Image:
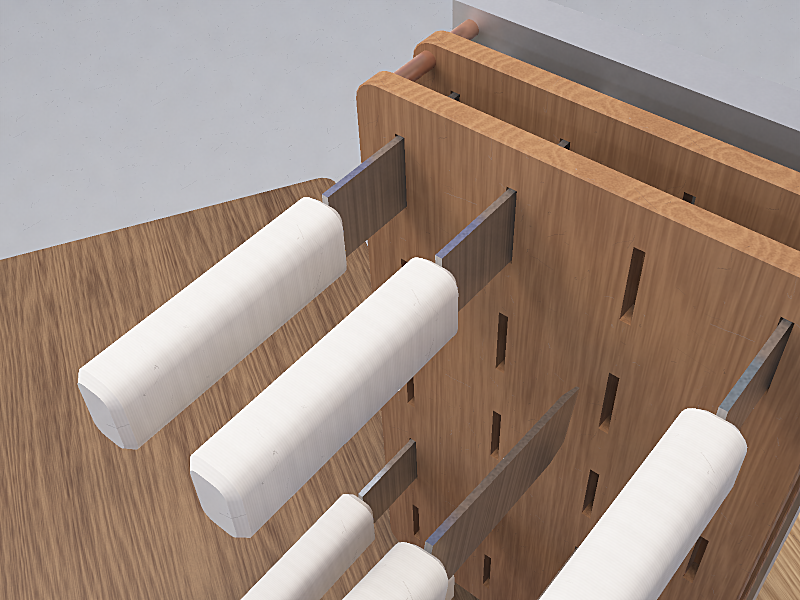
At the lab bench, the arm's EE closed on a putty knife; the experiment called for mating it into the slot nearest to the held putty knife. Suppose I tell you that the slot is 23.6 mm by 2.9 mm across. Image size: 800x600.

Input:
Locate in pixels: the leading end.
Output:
(570,414)

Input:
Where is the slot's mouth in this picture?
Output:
(608,404)

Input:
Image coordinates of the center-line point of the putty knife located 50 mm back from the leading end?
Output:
(468,527)

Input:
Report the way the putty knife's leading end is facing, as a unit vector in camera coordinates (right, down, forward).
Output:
[0.58, -0.42, 0.70]

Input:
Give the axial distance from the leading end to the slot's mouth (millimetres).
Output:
6.0 mm

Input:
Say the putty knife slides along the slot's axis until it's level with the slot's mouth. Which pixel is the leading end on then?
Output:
(582,400)

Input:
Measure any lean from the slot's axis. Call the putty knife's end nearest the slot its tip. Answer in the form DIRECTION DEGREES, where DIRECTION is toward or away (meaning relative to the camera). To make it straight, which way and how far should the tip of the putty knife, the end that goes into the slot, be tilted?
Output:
toward 14.5

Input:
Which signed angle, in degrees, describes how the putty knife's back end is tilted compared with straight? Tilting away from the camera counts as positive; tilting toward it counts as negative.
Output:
-14.5°

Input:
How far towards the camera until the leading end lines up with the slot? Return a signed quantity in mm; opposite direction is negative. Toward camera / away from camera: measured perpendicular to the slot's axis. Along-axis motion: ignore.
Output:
6.1

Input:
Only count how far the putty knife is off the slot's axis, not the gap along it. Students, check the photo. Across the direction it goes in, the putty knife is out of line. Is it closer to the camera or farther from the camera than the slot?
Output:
Farther
